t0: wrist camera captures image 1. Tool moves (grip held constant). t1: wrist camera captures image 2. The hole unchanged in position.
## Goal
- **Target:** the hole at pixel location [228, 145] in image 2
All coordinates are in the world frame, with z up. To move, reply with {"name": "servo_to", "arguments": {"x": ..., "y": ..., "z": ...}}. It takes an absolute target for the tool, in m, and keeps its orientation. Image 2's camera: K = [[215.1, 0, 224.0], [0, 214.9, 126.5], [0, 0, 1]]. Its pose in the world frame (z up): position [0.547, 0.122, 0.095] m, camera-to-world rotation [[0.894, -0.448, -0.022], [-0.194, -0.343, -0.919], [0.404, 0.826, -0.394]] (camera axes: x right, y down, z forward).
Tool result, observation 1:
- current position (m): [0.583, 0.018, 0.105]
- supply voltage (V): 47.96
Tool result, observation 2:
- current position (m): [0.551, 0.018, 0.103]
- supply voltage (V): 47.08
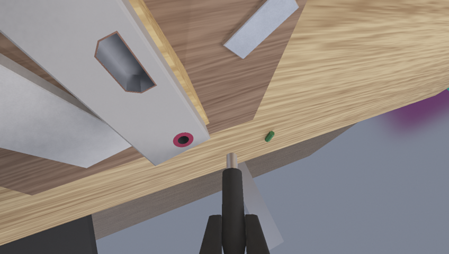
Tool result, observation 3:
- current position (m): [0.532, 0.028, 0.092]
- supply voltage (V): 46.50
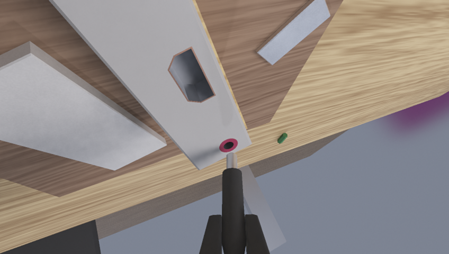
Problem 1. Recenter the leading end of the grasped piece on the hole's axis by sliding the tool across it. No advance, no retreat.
{"name": "servo_to", "arguments": {"x": 0.533, "y": 0.028, "z": 0.092}}
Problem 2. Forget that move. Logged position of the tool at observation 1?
[0.583, 0.018, 0.105]
